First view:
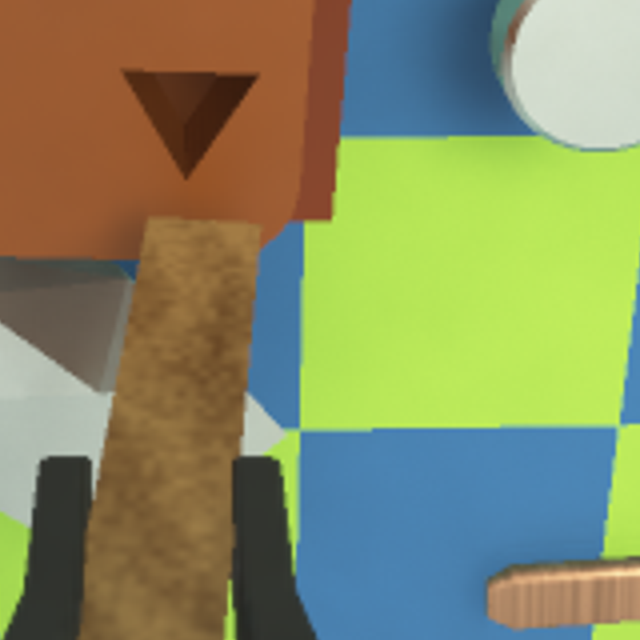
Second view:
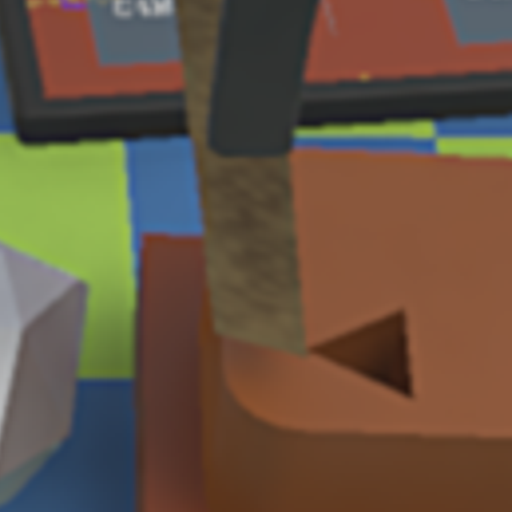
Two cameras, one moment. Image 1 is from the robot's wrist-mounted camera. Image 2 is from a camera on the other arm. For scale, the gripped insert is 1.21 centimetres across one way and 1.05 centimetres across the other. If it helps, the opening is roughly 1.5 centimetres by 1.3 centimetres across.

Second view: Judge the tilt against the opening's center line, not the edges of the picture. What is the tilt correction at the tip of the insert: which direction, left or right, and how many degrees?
Left, 11°
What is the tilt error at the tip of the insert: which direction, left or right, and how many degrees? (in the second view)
Right, 11°
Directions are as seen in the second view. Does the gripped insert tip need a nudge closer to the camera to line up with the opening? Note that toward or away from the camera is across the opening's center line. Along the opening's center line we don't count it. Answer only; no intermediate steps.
no
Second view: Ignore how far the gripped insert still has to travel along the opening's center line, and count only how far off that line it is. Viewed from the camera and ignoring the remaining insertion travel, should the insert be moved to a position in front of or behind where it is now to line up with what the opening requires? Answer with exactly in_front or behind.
behind
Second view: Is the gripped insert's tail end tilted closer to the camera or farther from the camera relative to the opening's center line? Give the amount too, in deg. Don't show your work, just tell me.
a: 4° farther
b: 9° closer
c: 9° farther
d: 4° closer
a
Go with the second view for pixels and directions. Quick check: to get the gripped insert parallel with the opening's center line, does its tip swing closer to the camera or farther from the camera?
farther
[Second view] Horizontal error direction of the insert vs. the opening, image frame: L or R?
L
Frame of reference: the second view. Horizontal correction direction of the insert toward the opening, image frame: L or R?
R
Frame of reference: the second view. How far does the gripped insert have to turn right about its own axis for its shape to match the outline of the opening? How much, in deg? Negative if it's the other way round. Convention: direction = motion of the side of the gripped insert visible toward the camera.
-2
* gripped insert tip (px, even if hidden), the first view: (205, 241)
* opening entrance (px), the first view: (189, 109)
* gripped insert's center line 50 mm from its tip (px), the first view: (151, 627)
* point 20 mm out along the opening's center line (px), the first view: (192, 191)
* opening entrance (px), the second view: (374, 352)
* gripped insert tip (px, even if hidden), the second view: (274, 331)
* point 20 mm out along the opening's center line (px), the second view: (400, 240)
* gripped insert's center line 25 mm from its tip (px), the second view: (258, 168)
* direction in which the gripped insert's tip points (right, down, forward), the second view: [0.11, 0.65, 0.75]
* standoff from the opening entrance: 0.006 m
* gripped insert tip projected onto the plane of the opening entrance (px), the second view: (268, 361)
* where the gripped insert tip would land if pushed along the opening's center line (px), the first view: (203, 217)
